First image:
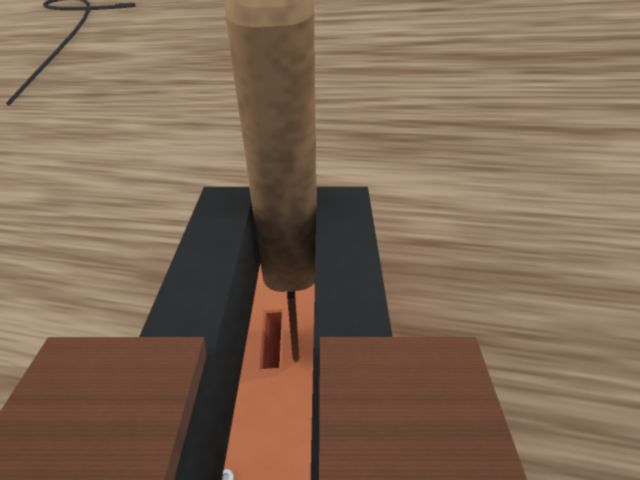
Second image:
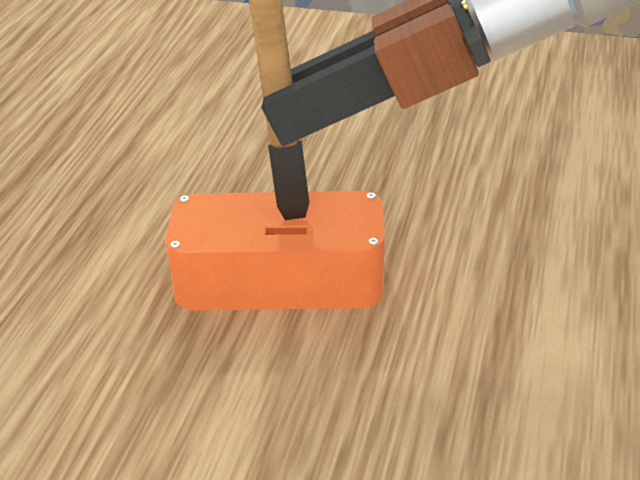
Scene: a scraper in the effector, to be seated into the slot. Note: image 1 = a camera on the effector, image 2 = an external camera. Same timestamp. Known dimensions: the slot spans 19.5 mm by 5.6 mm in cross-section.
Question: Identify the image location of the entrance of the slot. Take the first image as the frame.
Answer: [271, 338]

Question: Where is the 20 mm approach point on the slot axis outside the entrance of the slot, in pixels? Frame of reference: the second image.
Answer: [284, 196]

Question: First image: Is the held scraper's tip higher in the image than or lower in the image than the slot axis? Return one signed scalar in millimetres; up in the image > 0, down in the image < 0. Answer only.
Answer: -4

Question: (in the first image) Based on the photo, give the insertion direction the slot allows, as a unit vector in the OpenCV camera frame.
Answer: [0.21, 0.56, 0.80]

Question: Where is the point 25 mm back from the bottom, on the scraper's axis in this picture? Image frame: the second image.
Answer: [288, 171]

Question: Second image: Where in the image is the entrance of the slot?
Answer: [286, 230]

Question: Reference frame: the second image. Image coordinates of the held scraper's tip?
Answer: [295, 218]

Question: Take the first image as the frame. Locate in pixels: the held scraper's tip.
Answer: [295, 347]

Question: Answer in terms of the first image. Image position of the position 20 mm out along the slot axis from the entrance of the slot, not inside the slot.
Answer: [252, 310]

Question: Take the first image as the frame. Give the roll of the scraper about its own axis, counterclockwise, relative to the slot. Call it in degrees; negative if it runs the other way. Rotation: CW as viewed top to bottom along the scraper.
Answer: 5

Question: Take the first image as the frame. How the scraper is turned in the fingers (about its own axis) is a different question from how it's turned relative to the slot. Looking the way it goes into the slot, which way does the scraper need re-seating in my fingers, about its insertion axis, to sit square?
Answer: Clockwise

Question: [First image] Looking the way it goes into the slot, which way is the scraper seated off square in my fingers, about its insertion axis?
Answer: Counterclockwise

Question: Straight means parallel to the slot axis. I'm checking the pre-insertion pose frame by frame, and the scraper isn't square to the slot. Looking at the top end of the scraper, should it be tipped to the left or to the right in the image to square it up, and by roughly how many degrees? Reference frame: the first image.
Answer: To the left, about 12°

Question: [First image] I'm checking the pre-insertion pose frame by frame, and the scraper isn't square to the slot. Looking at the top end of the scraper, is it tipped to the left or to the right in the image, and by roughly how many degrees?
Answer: To the right, about 12°

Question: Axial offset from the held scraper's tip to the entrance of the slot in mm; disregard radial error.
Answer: 1 mm

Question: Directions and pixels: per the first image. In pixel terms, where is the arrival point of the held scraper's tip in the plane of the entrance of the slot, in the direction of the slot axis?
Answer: [296, 348]

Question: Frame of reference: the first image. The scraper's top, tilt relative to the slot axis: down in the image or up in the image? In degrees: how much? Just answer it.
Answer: 5 deg up

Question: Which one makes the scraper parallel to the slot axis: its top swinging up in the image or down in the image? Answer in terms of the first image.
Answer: down

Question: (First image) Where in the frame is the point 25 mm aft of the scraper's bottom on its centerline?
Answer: [292, 303]

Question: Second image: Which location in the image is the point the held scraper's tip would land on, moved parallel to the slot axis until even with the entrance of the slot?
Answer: [295, 219]
